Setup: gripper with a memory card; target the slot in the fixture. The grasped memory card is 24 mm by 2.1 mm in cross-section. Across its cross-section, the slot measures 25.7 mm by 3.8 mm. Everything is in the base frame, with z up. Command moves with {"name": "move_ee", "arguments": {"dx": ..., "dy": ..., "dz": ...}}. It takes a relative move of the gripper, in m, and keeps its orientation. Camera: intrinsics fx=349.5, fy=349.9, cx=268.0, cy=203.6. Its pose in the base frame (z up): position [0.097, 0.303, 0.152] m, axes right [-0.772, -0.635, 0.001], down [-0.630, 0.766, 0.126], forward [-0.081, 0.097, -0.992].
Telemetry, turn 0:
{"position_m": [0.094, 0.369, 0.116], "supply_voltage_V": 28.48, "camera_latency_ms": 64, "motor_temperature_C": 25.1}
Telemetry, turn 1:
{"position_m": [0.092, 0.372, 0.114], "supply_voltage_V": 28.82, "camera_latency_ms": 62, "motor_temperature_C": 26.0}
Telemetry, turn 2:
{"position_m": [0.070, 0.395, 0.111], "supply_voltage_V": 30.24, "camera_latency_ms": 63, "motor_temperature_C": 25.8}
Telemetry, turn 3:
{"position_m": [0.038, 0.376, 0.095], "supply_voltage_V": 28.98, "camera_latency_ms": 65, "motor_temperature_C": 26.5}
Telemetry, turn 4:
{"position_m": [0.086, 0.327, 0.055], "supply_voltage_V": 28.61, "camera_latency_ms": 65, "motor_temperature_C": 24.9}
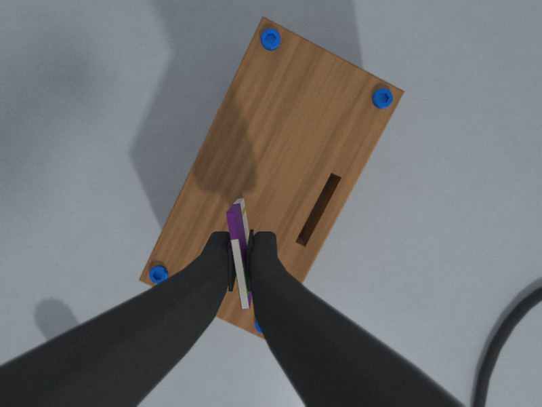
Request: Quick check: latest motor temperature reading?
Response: 24.9 C
